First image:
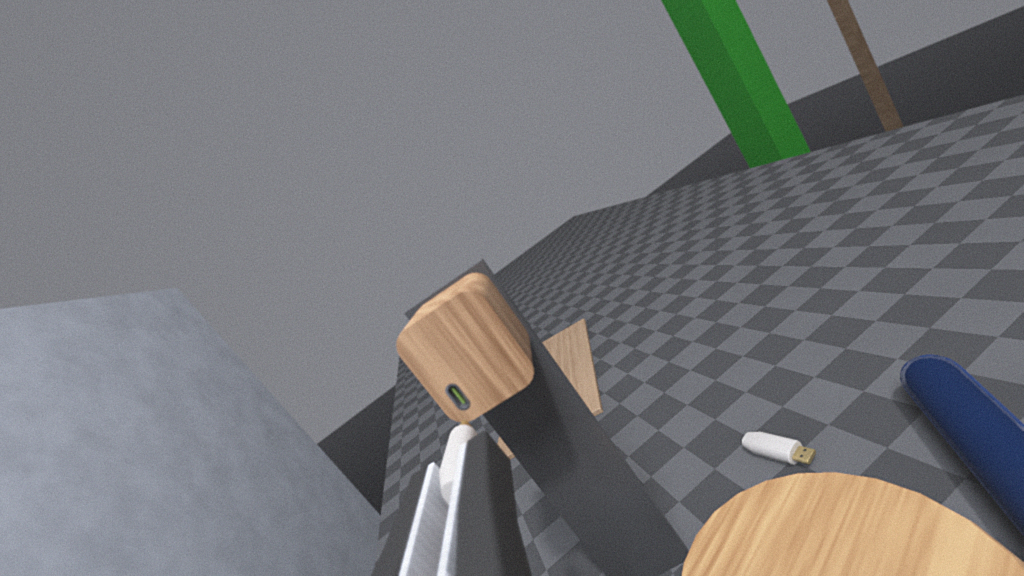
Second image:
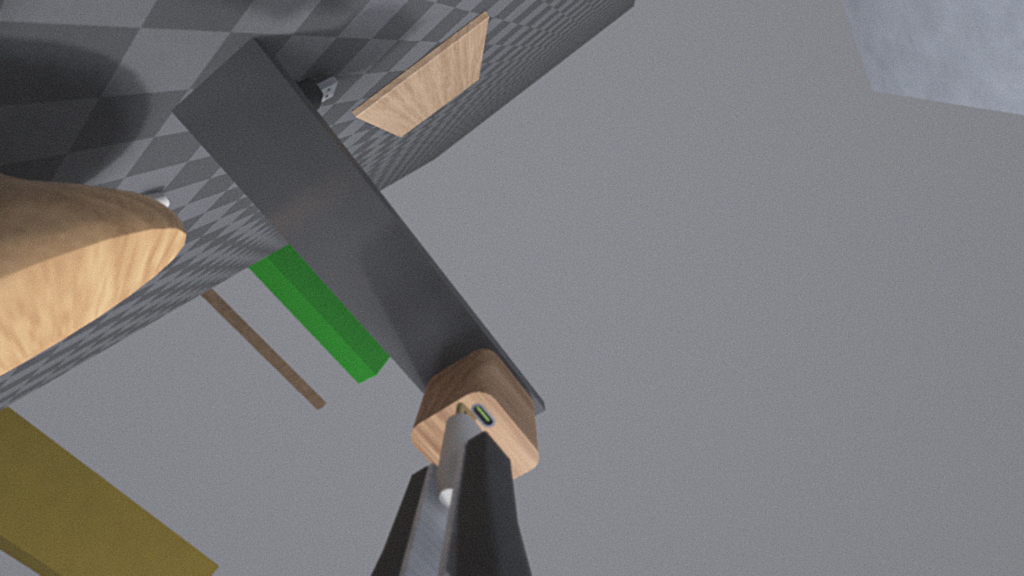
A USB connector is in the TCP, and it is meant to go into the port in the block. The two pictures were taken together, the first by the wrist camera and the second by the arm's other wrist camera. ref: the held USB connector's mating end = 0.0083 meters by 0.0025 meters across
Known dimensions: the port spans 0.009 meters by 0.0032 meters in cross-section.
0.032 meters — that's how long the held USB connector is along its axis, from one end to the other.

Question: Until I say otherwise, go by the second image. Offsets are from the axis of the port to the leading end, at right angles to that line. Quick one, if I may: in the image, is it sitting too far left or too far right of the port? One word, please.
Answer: left
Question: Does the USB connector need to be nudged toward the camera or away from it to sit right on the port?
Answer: Away from it
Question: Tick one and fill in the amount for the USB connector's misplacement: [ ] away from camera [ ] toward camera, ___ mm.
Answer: Toward camera, 6.8 mm
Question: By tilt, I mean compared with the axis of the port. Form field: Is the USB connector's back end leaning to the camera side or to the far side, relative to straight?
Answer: The back end leans 4° to the far side.
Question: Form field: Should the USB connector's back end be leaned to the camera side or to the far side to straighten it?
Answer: The back end should be leaned 4° to the camera side.
